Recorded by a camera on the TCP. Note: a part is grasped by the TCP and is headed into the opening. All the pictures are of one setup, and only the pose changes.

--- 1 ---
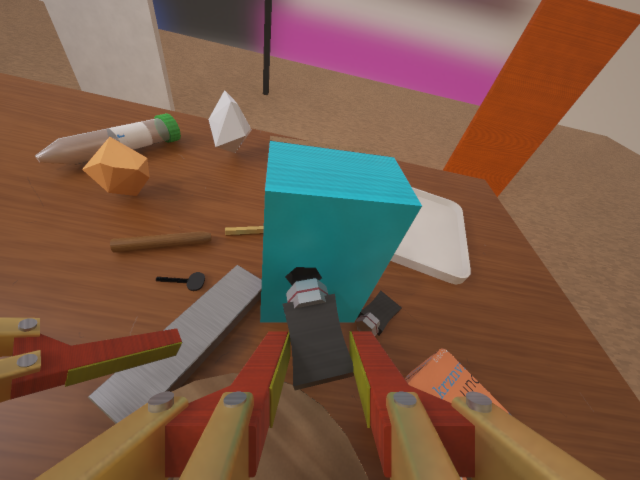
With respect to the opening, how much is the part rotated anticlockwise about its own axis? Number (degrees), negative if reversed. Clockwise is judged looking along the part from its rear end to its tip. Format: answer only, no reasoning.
10
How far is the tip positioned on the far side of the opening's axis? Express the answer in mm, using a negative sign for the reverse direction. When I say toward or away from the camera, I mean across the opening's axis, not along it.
-4
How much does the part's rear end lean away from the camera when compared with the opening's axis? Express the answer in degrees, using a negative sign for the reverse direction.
5
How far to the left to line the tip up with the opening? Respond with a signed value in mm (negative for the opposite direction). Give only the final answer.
1
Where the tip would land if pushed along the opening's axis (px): [305, 271]

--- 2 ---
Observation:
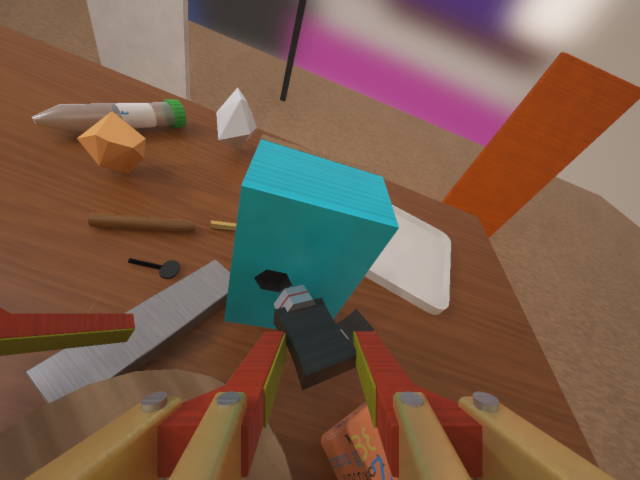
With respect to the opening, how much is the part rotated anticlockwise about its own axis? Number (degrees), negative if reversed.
6
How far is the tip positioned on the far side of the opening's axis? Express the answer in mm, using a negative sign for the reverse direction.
1
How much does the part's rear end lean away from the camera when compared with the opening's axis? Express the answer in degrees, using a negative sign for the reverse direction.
-14
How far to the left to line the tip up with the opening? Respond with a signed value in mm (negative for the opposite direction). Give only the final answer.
9
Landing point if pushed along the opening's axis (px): [293, 285]

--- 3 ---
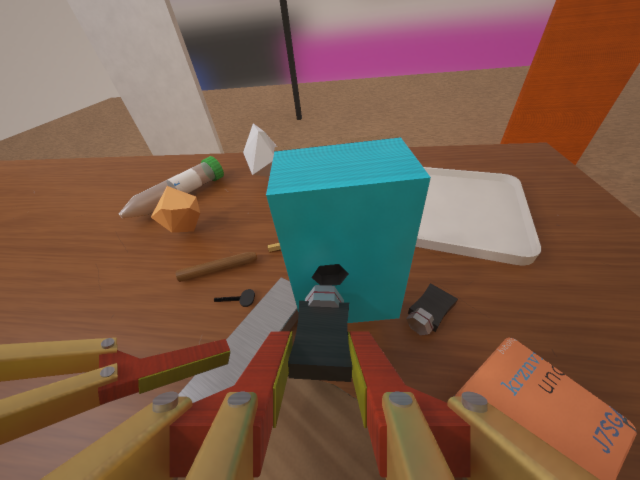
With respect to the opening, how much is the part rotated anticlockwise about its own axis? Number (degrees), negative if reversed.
-5
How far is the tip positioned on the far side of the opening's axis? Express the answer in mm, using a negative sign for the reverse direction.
5
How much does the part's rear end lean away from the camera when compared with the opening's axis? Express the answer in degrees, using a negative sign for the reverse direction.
-13
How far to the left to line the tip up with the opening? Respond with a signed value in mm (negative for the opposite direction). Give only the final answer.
-3
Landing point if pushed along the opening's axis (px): [323, 283]
